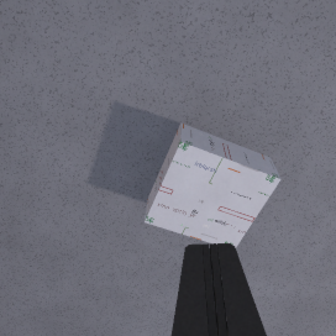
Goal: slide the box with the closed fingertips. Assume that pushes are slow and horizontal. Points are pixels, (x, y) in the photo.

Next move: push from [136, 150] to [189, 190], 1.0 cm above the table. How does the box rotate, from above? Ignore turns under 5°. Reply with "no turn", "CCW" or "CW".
CCW
